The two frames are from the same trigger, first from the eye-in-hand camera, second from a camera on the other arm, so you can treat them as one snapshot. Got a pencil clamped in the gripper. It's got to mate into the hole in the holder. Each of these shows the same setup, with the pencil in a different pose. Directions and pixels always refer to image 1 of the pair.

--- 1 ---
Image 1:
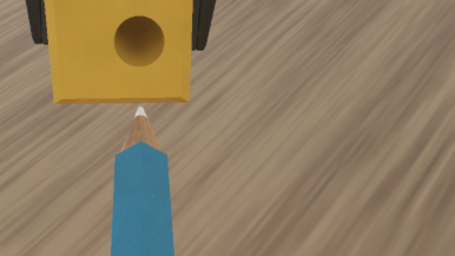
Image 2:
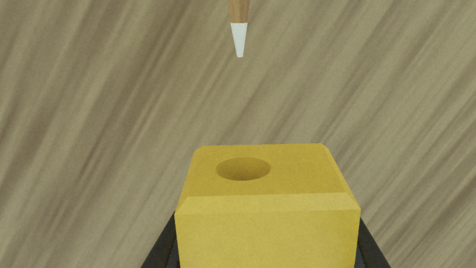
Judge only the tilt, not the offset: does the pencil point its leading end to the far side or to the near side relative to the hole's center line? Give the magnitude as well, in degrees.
0°

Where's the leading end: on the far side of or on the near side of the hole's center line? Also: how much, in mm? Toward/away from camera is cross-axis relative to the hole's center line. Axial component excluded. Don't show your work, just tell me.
6.4 mm to the far side

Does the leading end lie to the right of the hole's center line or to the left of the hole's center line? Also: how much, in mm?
0.1 mm right

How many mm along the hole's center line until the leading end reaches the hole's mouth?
21.1 mm

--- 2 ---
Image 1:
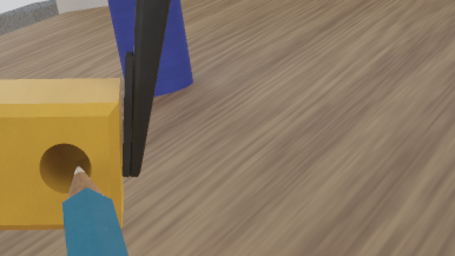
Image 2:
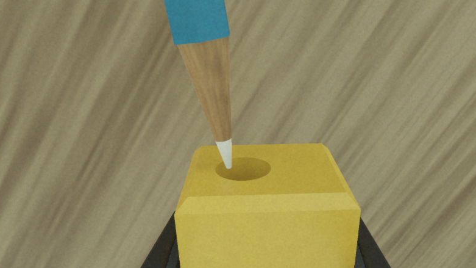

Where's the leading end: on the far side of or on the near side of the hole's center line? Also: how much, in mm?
0.8 mm to the near side

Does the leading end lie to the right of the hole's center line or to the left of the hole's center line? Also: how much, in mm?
2.8 mm right

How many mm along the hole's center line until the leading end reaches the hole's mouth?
0.2 mm
